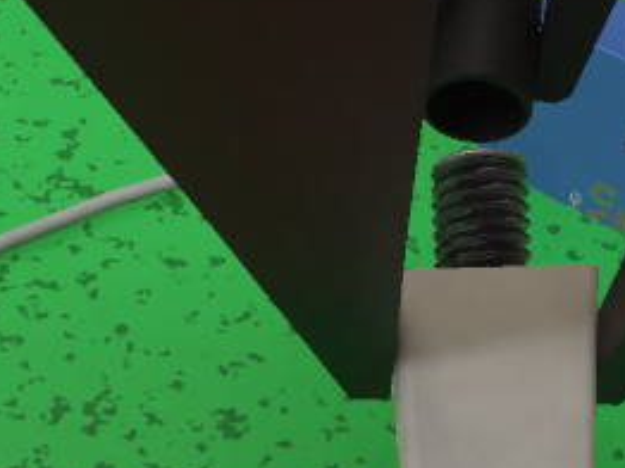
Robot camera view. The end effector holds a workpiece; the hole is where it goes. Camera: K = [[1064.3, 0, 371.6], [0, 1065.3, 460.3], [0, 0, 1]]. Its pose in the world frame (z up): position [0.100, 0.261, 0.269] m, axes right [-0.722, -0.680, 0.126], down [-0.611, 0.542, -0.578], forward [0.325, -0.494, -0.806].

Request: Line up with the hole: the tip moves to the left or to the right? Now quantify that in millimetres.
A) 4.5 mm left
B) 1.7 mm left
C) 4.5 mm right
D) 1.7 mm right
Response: B

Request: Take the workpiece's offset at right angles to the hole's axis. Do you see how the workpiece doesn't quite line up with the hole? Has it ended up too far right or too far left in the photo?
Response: It's ended up too far right.

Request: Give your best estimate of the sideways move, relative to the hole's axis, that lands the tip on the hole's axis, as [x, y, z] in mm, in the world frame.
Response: [2.0, -0.8, -5.2]

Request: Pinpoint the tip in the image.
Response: [479, 164]

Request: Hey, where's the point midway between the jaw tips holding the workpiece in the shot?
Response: [482, 381]

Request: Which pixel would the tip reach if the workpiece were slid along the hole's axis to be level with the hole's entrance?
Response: [487, 92]

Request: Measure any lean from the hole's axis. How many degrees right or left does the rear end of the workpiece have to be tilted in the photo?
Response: 9° left.

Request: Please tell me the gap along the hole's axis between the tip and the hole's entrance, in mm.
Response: 13.7 mm

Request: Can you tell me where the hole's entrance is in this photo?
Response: [474, 111]

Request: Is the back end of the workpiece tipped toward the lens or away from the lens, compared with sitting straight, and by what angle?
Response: Away from the lens, 12°

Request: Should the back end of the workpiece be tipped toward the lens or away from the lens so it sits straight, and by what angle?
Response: Toward the lens, 12°

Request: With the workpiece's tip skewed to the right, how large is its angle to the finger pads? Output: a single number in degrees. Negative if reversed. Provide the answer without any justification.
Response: -3

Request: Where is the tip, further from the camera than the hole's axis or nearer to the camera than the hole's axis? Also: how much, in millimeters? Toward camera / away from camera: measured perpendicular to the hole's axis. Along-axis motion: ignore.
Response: Nearer, 5.4 mm

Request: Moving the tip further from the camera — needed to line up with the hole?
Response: Yes

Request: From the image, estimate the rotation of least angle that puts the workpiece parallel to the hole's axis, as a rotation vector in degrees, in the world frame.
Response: [11, 4, -9]

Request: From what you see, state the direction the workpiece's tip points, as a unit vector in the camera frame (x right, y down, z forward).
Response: [-0.03, -1.00, 0.08]
